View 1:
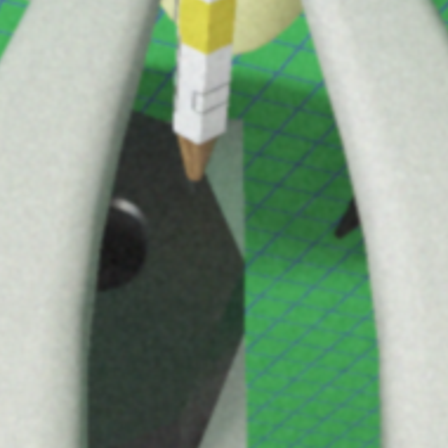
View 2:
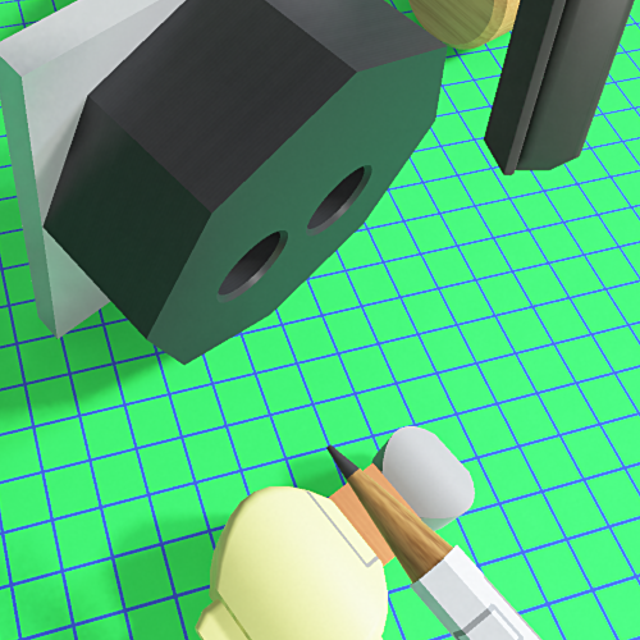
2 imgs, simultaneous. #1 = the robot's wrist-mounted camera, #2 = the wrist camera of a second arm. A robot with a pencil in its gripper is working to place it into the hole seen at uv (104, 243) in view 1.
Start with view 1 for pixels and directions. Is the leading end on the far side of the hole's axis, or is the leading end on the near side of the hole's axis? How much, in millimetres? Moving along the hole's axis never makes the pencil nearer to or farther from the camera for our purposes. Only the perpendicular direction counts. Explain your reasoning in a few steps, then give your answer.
View 1: leading end at (194, 190), hole at (104, 243)
View 2: leading end at (328, 446), hole at (252, 267)
Let g be the gap along the axis, d the offset away from view 1's camera, and s the offset to the right in view 1
s ≈ 13.9 mm
In view 1 it looks 4.8 mm out along the axis: 0.47 g + 0.88 d - 0.05 s = 4.8
In view 2 it looks 23.2 mm out along the axis: 0.96 g + 0.26 d - 0.1 s = 23.2
Solving: g = 28.0 mm, d = -8.7 mm
Final answer: near side, 8.7 mm
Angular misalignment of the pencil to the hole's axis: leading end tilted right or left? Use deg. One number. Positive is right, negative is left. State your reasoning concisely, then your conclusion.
Leading end at (194, 190)
30 mm back along its center line: (203, 67)
If it were straight, that would be at (189, 67)
The difference has a component of 13.9 px right
At about 7.9 px/mm, that's 13.9 / 7.9 = 1.8 mm
Its tail end leans asin(1.8 / 30) = 3° that way, so its leading end points left
Final answer: -3
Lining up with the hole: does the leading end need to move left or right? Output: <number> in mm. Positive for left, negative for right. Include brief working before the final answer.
Leading end at (194, 190), hole at (104, 243)
Gap along the axis ≈ 28.0 mm
Pushed straight in, it lands at (198, 284)
Its miss has a component of 90.2 px right
Scale that way ≈ 6.47 px/mm
Offset = 90.2 / 6.47 = 13.9 mm
Final answer: 13.9
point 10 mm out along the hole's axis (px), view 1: (99, 211)
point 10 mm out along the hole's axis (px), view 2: (298, 311)
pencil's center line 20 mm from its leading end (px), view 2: (442, 576)
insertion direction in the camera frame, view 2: [-0.65, -0.66, 0.37]
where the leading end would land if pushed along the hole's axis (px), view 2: (185, 299)
